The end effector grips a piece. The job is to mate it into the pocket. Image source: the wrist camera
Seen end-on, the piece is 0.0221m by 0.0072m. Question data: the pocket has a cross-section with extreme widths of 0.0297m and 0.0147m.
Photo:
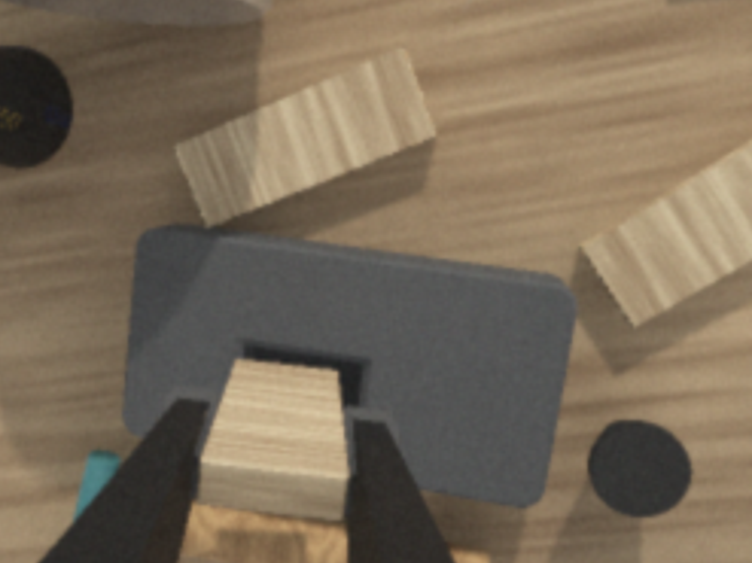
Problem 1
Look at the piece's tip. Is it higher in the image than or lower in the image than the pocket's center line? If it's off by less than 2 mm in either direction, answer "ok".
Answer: Higher
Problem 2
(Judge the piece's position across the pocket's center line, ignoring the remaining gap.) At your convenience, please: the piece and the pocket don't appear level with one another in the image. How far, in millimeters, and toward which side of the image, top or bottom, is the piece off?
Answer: Toward the top, 5.9 mm
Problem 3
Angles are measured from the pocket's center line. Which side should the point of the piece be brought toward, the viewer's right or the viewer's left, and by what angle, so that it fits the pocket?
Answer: The viewer's right, 10°
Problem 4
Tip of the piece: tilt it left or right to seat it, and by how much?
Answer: Right by 10°
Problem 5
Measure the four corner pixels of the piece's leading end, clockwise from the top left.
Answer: [236, 358], [337, 370], [333, 402], [233, 390]
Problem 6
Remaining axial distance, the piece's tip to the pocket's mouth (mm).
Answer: 18.8 mm
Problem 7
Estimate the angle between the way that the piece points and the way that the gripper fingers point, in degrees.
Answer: 6
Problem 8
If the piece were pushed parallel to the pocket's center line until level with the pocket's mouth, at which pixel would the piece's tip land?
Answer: [301, 361]
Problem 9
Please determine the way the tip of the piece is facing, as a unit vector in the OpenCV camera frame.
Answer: [0.03, -0.18, 0.98]
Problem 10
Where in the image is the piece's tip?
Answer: [285, 380]
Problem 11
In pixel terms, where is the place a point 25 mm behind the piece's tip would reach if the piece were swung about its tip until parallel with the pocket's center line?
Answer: [257, 412]
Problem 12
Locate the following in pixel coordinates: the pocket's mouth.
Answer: [298, 385]
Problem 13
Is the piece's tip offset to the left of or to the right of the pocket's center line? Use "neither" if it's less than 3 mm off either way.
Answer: neither
